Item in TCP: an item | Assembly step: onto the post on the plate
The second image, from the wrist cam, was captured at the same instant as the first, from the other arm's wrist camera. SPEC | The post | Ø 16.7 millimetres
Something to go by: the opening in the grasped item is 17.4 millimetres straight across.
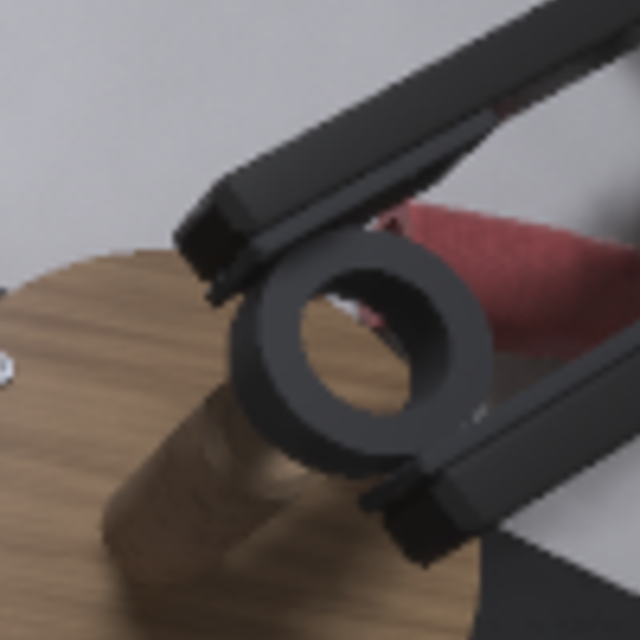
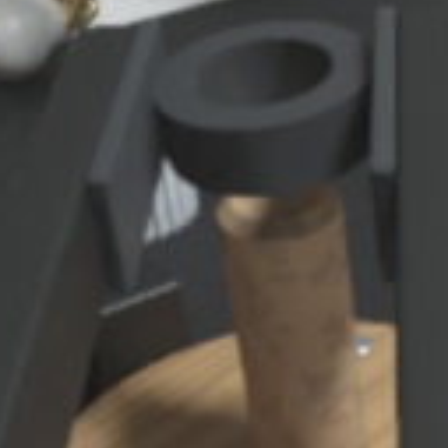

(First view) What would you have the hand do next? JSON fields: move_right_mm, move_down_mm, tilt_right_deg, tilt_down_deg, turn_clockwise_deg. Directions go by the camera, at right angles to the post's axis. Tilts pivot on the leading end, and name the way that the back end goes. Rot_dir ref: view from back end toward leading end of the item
{"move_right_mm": -4.0, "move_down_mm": 3.8, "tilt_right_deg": -3, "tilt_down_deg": -1, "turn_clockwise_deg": 0}
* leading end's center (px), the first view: (338, 367)
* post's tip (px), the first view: (273, 429)
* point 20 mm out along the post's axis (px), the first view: (337, 372)
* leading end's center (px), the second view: (274, 138)
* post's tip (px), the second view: (277, 194)
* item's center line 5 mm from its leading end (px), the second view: (268, 103)
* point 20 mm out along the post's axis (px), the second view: (261, 57)
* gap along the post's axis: 11.4 mm
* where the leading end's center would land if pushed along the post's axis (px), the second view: (284, 216)
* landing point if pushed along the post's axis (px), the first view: (302, 399)

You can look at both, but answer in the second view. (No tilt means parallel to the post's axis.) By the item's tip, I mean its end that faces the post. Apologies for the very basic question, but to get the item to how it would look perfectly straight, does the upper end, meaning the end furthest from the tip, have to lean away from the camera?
Yes

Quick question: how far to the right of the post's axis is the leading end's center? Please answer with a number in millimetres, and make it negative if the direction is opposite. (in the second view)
0.5
